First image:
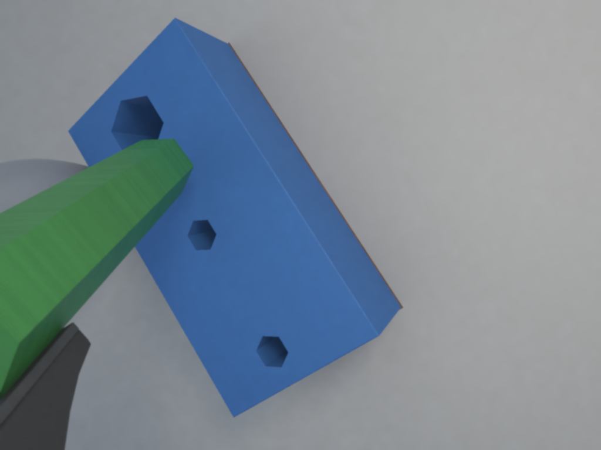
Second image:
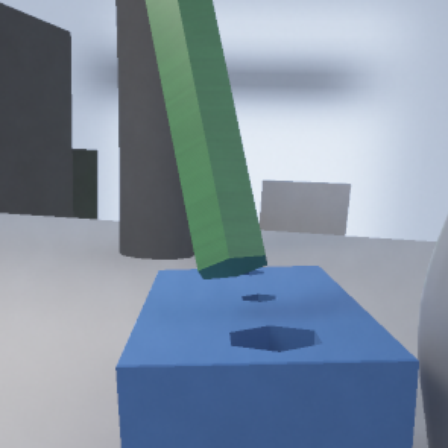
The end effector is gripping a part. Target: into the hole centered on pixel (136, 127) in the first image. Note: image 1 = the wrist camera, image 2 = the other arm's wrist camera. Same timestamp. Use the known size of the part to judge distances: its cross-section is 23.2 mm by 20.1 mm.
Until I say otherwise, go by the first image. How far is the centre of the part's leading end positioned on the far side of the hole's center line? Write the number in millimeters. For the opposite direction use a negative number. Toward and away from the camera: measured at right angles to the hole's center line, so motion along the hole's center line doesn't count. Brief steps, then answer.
The first image: leading end at [161, 167], hole at [136, 127]
The second image: leading end at [233, 268], hole at [274, 337]
Let g be the gap along the axis, d the offset away from the first image's camera, and s the offset downward in the first image
s ≈ 14.1 mm
In the first image it looks -9.7 mm out along the axis: 0.66 g + 0.75 d - 0.04 s = -9.7
In the second image it looks 20.8 mm out along the axis: 0.96 g - 0.15 d + 0.22 s = 20.8
Solving: g = 14.5 mm, d = -25.0 mm
Final answer: -25.0

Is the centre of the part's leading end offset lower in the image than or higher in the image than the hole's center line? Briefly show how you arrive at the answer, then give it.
Leading end at [161, 167], hole at [136, 127]
Gap along the axis ≈ 14.5 mm
Pushed straight in, it lands at [186, 167]
Its miss has a component of 36.0 px down in the image
Scale that way ≈ 2.55 px/mm
Offset = 36.0 / 2.55 = 14.1 mm
Final answer: lower

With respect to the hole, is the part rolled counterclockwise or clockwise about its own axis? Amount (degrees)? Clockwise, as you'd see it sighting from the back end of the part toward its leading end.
clockwise, 5°

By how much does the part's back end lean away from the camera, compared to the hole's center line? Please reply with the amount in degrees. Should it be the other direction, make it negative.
-24
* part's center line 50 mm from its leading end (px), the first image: [110, 207]
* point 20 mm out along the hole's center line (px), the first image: [98, 122]
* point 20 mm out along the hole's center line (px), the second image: [275, 262]
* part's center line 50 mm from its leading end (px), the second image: [202, 112]
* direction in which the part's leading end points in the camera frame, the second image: [0.18, 0.98, -0.13]
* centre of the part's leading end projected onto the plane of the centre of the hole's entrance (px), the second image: [233, 315]

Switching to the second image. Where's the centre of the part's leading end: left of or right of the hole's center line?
left
